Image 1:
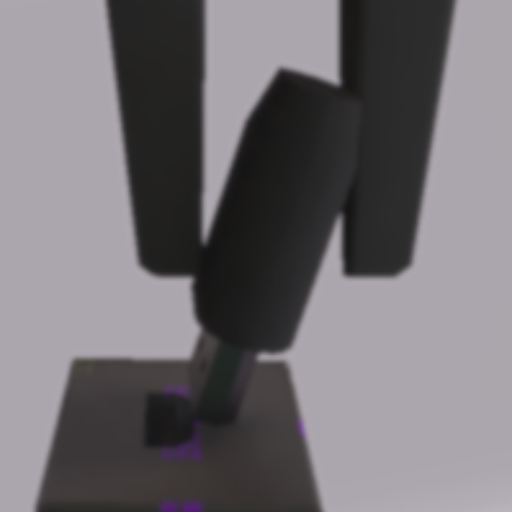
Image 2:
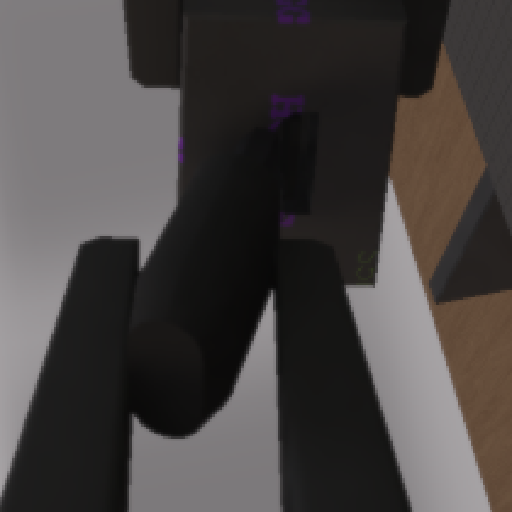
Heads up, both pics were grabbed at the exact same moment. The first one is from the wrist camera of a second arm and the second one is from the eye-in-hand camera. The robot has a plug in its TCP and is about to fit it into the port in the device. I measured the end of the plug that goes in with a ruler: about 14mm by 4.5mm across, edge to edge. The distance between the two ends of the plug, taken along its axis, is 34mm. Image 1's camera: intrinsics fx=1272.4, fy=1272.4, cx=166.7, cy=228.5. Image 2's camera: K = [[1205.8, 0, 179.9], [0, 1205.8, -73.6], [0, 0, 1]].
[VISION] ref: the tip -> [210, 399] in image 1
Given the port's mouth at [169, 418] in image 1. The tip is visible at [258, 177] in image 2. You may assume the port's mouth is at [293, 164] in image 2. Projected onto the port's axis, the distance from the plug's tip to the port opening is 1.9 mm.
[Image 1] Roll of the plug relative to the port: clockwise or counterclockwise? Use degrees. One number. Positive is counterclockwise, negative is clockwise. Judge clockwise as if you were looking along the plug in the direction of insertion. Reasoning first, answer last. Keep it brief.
Across its tip, its midline runs from [189, 393] to [231, 405]
Matched to the port, that would run from [189, 392] to [231, 405]
So it's rolled about 2° counterclockwise
Answer: +2

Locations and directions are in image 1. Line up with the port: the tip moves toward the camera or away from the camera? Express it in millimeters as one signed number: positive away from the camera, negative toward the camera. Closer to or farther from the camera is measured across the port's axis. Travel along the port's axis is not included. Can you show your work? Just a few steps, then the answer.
Image 1: tip at [210, 399], port at [169, 418]
Image 2: tip at [258, 177], port at [293, 164]
Let g be the gap along the axis, d the offset away from image 1's camera, and s the offset to the right in image 1
s ≈ 4.2 mm
In image 1 it looks 2.0 mm out along the axis: 0.92 g + 0.38 d - 0.01 s = 2.0
In image 2 it looks 1.1 mm out along the axis: 0.58 g + 0.8 d - 0.13 s = 1.1
Solving: g = 2.0 mm, d = 0.6 mm
Answer: -0.6

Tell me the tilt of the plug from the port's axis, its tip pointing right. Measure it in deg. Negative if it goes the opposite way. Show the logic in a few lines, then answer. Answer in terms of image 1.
Tip at [210, 399]
30 mm back along its center line: [306, 121]
If it were straight, that would be at [215, 106]
The difference has a component of 91.3 px right
At about 10.4 px/mm, that's 91.3 / 10.4 = 8.8 mm
Its rear end leans asin(8.8 / 30) = 17° that way, so its tip points left
Answer: -17

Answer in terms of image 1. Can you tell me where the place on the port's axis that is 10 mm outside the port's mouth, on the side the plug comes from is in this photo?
[169, 325]

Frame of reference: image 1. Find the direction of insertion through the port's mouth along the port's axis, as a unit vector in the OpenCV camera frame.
[-0.01, 0.97, 0.24]

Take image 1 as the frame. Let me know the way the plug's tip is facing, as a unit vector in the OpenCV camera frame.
[-0.30, 0.92, 0.24]

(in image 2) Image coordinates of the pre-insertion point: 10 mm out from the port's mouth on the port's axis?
[299, 217]

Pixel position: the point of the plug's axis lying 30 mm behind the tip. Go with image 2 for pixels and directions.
[177, 353]

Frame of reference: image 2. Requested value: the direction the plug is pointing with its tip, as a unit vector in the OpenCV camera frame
[0.31, -0.38, 0.87]

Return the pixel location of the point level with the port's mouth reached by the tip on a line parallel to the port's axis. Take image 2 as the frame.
[257, 167]

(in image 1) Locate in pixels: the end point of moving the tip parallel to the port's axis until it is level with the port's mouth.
[210, 416]

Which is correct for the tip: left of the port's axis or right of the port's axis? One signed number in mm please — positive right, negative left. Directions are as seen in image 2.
-4.2

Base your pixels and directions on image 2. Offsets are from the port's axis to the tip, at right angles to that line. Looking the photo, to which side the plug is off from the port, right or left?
Left
